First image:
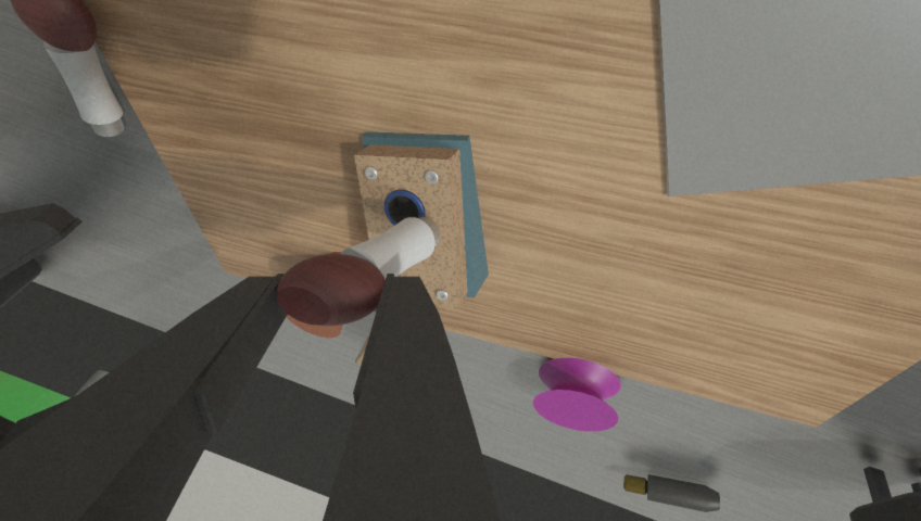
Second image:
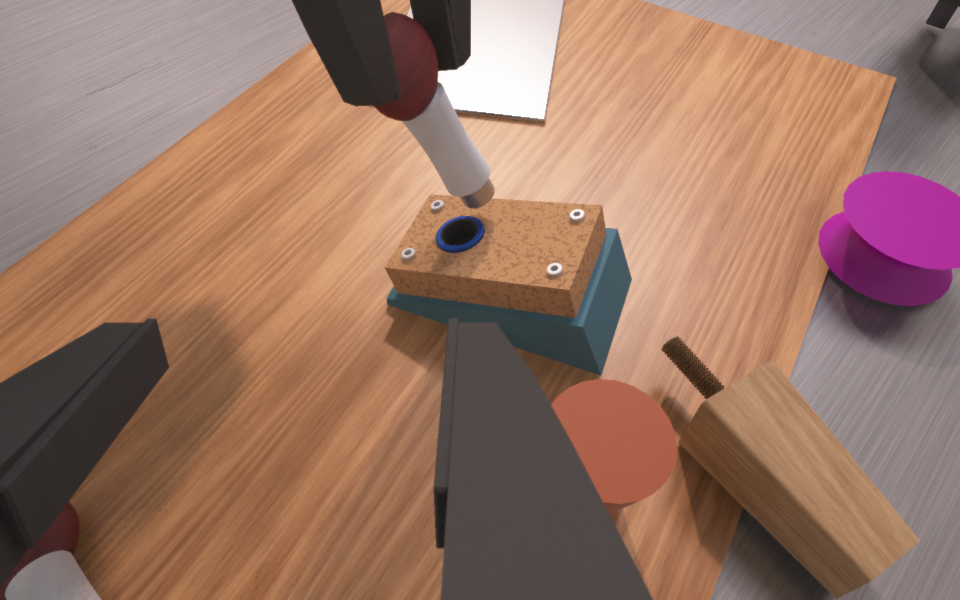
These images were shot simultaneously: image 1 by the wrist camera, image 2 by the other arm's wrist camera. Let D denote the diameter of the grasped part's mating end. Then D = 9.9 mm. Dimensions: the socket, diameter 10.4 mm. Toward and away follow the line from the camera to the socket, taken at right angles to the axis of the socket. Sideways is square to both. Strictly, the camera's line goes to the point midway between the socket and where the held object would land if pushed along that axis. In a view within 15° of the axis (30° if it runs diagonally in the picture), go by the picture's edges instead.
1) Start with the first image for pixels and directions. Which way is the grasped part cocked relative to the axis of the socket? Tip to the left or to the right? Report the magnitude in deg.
11° right
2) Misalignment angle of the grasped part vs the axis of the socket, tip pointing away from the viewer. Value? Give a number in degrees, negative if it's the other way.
2
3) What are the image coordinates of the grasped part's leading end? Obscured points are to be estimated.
[426, 232]
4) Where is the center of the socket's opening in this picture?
[403, 211]
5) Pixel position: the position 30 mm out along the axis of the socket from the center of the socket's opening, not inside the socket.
[358, 257]
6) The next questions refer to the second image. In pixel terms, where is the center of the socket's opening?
[459, 231]
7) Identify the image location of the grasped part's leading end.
[479, 196]
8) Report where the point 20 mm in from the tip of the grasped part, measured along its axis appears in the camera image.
[447, 144]
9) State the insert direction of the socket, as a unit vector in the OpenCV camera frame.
[0.24, 0.65, 0.72]
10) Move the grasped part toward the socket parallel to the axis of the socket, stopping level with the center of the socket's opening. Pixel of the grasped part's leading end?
[483, 209]
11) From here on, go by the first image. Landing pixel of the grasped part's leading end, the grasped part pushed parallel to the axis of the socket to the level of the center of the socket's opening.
[432, 224]
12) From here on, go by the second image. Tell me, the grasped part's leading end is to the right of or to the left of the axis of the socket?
Right
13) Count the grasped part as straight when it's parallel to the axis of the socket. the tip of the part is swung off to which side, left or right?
right
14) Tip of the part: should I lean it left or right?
Left.
